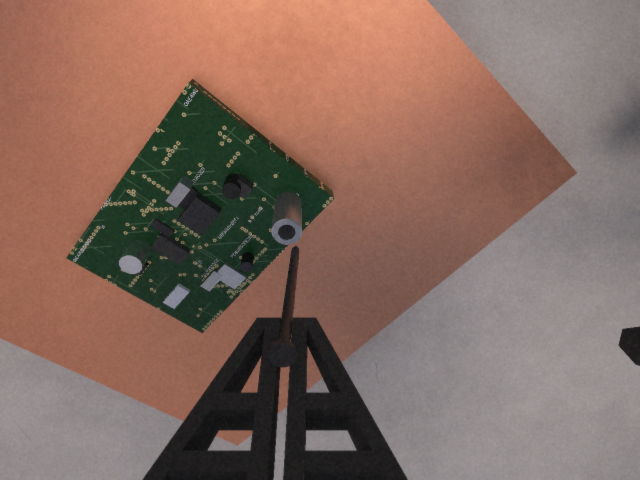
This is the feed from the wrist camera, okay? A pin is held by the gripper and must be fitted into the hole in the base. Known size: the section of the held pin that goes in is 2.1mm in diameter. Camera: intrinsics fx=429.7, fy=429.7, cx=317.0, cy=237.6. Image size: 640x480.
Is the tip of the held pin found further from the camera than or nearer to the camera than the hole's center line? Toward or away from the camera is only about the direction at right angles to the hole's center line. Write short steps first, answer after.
Tip at (296, 245), hole at (286, 232)
Gap along the axis ≈ 3.7 mm
Pushed straight in, it lands at (296, 238)
Its miss has a component of 5.4 px further from the camera
Scale that way ≈ 3.22 px/mm
Offset = 5.4 / 3.22 = 1.7 mm
Answer: further
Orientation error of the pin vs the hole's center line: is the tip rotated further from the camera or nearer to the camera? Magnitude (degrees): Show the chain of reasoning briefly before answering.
If it were straight, the pin would be seen about 32° from end-on
It's seen about 22° from end-on
Its rear end leans 32 - 22 = 10° nearer to the camera, so its tip points further from the camera
Answer: further, 10°
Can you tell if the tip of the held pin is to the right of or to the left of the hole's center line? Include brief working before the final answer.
Tip at (296, 245), hole at (286, 232)
Gap along the axis ≈ 3.7 mm
Pushed straight in, it lands at (296, 238)
Its miss has a component of 9.4 px to the right
Scale that way ≈ 3.76 px/mm
Offset = 9.4 / 3.76 = 2.5 mm
Answer: right
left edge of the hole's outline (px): (278, 232)
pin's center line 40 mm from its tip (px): (285, 332)
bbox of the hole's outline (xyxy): [278, 225, 295, 240]
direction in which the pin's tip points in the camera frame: [0.00, -0.36, 0.93]
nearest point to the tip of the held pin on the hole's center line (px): (286, 240)
